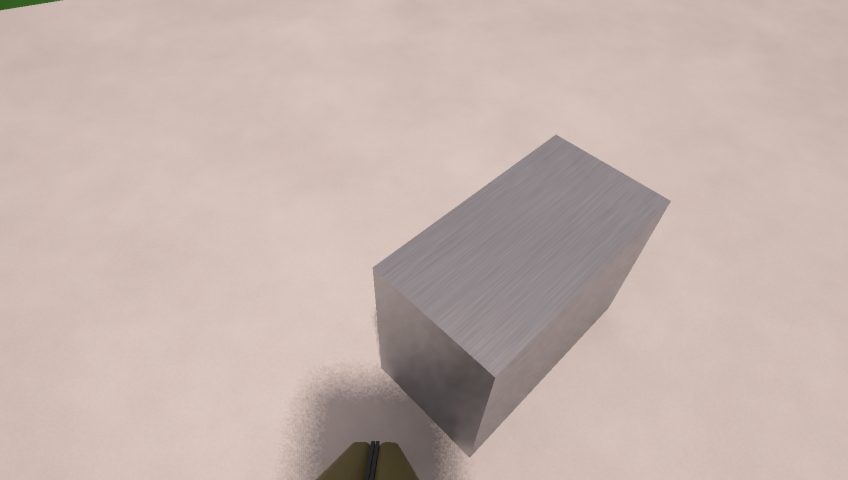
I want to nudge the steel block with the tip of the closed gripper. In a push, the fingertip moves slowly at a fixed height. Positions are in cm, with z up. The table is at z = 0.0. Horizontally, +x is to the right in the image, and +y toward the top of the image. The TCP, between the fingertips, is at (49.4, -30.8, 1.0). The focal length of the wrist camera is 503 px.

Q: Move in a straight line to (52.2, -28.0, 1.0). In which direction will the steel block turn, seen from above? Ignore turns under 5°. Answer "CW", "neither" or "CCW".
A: neither
